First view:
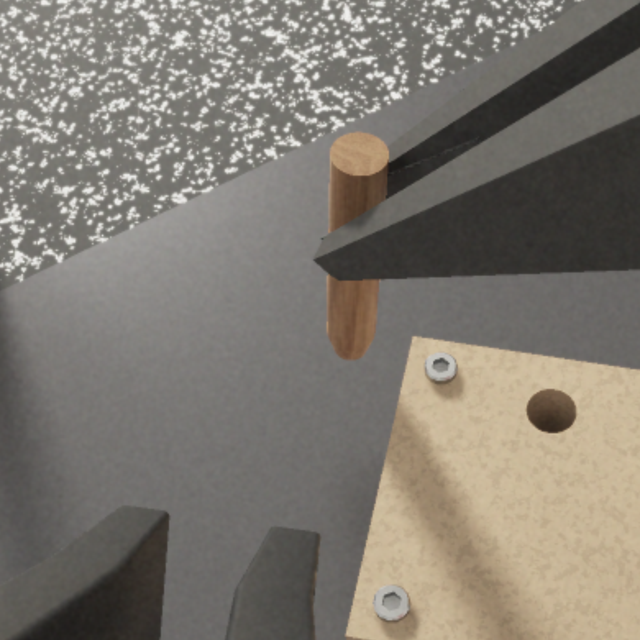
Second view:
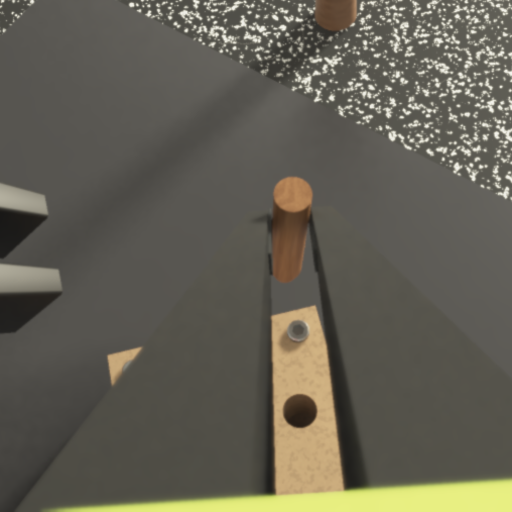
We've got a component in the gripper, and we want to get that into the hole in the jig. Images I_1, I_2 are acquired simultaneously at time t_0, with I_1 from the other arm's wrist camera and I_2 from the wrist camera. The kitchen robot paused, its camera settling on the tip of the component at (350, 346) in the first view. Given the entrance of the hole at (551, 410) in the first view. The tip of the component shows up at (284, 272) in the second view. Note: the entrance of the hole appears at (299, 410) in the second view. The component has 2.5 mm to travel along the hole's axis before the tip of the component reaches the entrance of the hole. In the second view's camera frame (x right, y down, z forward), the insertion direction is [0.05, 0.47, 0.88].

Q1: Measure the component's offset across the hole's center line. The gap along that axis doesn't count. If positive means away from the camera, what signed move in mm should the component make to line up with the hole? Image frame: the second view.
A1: -32.8 mm
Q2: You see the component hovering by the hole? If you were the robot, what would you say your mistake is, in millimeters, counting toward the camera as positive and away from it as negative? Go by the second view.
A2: -32.8 mm
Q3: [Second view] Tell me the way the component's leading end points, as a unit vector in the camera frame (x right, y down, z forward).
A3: [-0.02, 0.42, 0.91]
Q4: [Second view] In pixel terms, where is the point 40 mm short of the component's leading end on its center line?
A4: (292, 201)
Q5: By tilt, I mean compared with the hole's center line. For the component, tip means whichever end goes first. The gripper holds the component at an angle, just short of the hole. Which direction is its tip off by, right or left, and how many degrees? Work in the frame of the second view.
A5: Left, 4 degrees
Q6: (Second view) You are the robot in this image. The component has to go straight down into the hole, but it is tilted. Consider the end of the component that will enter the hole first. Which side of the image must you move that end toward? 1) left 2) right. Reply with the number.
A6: 2
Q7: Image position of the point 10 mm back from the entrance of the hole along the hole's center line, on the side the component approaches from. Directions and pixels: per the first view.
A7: (556, 377)
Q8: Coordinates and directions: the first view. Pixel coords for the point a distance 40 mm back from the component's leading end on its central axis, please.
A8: (358, 172)
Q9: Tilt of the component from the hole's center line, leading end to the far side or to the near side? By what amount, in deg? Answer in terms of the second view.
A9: far side, 4°
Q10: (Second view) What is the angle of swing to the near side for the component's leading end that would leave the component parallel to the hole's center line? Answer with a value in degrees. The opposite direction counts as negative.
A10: 4
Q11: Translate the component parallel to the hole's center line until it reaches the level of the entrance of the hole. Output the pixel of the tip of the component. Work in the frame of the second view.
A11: (285, 276)
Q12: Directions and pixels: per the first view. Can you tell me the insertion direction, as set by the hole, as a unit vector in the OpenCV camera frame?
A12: [0.01, 0.52, 0.86]
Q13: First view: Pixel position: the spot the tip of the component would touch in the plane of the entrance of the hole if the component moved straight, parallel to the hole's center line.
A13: (351, 355)
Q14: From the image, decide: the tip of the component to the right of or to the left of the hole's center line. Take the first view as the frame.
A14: left
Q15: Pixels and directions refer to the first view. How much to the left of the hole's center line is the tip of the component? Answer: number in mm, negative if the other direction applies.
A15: 31.3
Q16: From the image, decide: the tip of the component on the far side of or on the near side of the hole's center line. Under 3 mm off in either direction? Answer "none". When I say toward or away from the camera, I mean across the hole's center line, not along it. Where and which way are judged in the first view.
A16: far side
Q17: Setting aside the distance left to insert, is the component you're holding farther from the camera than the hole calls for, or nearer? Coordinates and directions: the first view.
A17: Farther
